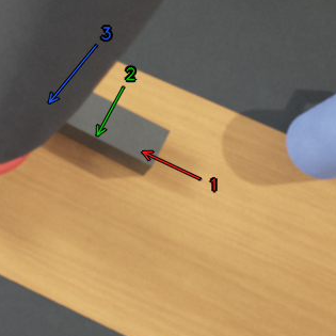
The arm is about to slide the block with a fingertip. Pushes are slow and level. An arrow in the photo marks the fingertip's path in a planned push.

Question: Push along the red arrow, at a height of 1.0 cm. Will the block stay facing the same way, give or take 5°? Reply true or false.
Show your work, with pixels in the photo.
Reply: The push goes from (199, 178) to (143, 152).
In the photo, it goes mostly left.
The center of mass is at (104, 128). Projected to the push's height, it's at (104, 133).
The push's line passes through the center of mass.
Pushing left, through the center of mass, slides it with almost no turn.
Answer: true
